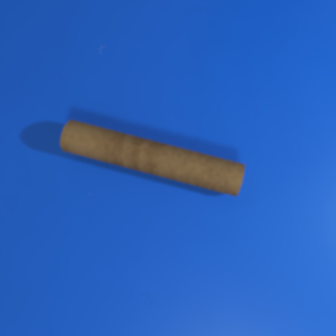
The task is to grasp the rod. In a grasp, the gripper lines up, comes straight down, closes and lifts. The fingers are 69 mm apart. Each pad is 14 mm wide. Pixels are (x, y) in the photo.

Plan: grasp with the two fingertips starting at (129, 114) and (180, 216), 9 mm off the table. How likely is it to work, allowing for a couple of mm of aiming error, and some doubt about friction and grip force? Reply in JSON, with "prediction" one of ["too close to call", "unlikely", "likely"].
{"prediction": "too close to call"}
